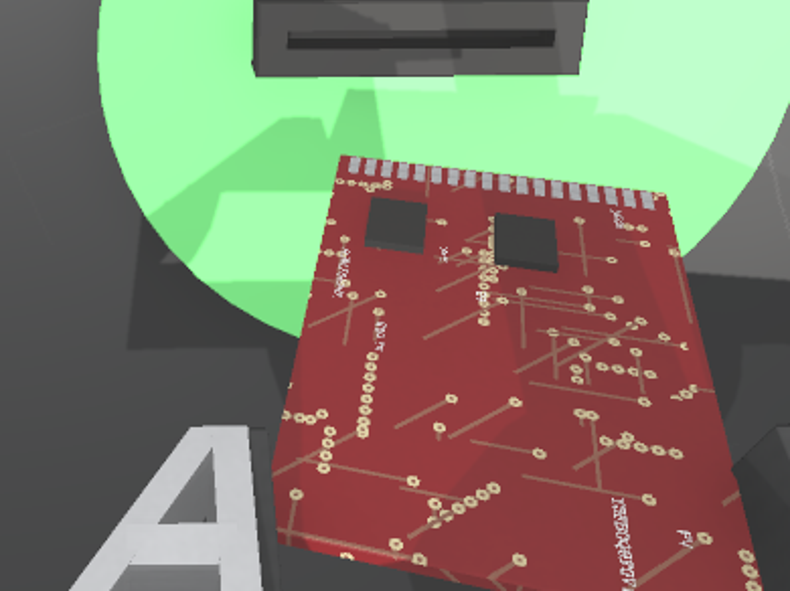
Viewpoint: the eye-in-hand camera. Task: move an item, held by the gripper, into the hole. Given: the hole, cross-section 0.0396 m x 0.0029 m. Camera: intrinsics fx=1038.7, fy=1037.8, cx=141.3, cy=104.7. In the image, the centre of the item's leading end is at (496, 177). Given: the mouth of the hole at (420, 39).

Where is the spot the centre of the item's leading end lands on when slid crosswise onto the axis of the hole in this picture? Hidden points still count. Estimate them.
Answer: (482, 107)
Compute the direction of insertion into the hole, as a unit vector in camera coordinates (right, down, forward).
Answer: [0.01, -0.33, 0.94]
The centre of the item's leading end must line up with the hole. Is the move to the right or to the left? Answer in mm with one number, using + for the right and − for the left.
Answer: -3
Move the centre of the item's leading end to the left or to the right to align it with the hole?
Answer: Left
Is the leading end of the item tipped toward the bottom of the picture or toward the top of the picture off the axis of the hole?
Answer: Up
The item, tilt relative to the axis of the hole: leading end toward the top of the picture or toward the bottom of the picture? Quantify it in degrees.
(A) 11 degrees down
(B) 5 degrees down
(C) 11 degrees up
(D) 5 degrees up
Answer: C
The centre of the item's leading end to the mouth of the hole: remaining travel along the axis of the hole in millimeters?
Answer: 30 mm
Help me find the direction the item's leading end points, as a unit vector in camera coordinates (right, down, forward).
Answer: [0.28, -0.50, 0.82]
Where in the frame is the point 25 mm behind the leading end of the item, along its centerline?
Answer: (497, 310)
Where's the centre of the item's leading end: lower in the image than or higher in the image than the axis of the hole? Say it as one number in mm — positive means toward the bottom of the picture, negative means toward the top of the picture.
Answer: +9
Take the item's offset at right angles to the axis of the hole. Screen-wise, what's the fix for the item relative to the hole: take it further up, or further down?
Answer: Take it further up on the screen.
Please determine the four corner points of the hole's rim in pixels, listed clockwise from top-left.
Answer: (287, 31), (556, 28), (553, 47), (286, 49)
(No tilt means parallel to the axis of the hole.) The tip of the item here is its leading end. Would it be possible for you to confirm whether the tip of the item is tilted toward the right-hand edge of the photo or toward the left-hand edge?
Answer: It is tilted toward the right-hand edge.
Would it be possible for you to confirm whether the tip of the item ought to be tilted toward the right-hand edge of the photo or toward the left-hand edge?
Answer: It ought to be tilted toward the left-hand edge.
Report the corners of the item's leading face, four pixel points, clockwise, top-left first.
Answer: (341, 153), (665, 191), (662, 202), (340, 164)
